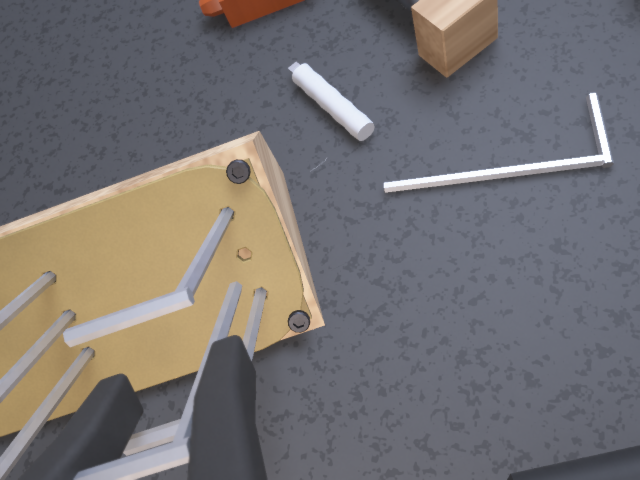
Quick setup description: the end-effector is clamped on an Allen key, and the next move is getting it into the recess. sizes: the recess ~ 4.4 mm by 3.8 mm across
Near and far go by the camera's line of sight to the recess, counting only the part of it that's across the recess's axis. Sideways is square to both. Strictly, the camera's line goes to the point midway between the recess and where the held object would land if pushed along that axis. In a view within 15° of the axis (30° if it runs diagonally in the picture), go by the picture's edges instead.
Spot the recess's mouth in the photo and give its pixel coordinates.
(244, 255)

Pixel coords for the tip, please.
(235, 287)

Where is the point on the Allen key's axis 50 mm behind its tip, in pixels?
(202, 386)

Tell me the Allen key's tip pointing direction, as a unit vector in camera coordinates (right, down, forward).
[0.00, -0.31, 0.95]

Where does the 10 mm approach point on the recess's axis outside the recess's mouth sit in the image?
(240, 266)

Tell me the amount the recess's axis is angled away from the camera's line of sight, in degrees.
19°

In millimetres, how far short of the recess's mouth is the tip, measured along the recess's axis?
23.8 mm

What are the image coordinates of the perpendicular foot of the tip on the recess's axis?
(234, 283)

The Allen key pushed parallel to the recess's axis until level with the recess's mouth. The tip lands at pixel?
(245, 258)

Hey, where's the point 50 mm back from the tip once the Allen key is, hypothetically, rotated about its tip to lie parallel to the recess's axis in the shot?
(203, 381)

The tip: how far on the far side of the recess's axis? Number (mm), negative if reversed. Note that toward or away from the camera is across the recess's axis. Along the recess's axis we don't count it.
1.0

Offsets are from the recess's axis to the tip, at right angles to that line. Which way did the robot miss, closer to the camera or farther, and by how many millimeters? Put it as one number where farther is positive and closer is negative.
+1.0 mm

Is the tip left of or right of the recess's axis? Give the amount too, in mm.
right, 0.8 mm

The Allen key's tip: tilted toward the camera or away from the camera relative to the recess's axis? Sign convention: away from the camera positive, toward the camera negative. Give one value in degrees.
-1

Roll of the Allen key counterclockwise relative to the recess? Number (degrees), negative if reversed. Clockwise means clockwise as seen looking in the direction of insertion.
0
